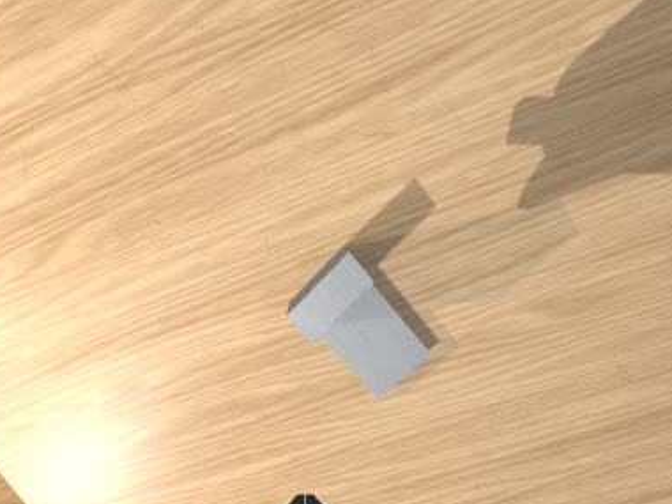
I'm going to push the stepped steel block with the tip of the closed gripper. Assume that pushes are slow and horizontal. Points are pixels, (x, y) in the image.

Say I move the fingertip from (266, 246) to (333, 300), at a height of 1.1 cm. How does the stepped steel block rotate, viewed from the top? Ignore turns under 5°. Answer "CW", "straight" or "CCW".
straight
